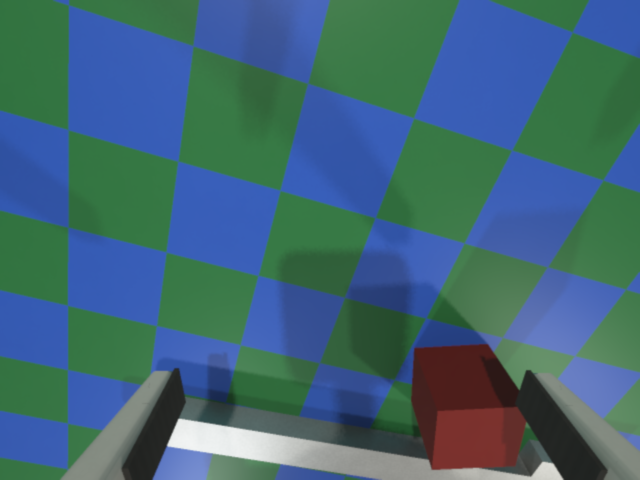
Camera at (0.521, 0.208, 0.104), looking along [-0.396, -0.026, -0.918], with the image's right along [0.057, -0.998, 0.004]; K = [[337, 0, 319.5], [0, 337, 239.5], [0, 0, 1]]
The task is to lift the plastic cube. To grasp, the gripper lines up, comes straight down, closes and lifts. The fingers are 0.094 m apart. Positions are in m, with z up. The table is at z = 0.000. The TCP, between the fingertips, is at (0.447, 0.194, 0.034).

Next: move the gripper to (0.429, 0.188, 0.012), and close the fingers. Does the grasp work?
No.
